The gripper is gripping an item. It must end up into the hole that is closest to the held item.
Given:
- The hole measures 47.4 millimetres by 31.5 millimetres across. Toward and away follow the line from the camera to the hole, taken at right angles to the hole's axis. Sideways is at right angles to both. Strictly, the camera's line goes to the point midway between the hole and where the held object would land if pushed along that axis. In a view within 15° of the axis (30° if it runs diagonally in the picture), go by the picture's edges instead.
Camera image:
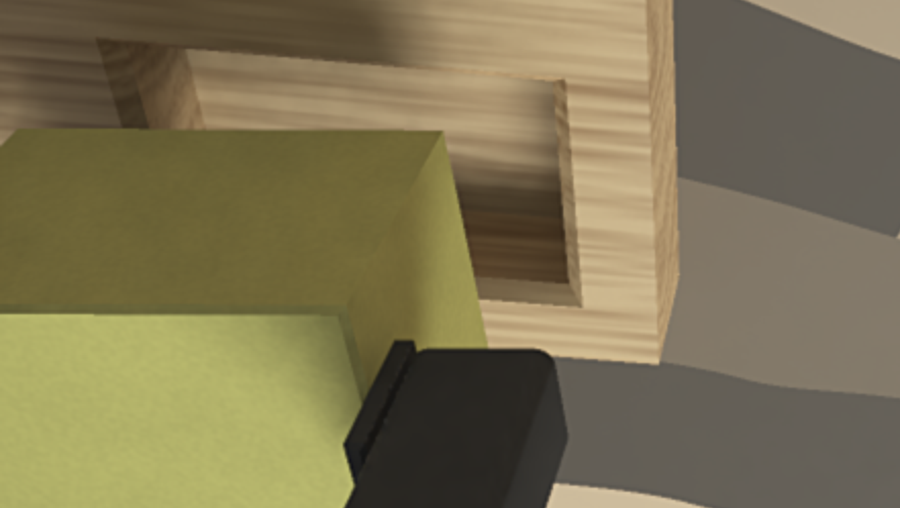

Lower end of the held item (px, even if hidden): (266, 240)
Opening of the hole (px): (355, 181)
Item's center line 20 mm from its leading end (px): (193, 350)
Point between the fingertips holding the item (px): (179, 388)
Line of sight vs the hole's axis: 44°
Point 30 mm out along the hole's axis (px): (266, 362)
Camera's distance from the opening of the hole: 20.6 cm
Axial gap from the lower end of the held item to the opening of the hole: 10.8 mm
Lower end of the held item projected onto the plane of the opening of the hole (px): (298, 180)
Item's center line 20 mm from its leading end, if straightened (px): (198, 366)
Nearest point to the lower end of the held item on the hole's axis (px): (325, 241)
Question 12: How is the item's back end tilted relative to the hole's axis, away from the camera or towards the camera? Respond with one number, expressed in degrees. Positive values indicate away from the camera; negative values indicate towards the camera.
-6
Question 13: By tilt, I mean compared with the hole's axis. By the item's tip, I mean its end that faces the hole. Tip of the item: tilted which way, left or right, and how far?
3° to the right
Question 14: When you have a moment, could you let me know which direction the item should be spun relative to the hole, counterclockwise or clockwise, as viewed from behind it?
Clockwise
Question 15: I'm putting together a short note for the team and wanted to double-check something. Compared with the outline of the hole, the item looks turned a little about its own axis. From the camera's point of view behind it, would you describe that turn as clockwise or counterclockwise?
Counterclockwise
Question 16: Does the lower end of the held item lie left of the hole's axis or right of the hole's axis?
Left
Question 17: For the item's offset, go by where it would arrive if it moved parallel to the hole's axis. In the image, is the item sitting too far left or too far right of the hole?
Left
